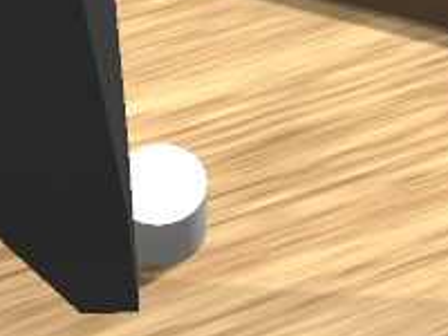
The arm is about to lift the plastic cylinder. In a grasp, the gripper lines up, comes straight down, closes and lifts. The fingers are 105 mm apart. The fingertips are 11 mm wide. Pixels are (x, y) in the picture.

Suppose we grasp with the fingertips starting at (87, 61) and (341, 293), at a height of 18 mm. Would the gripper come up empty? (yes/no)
yes
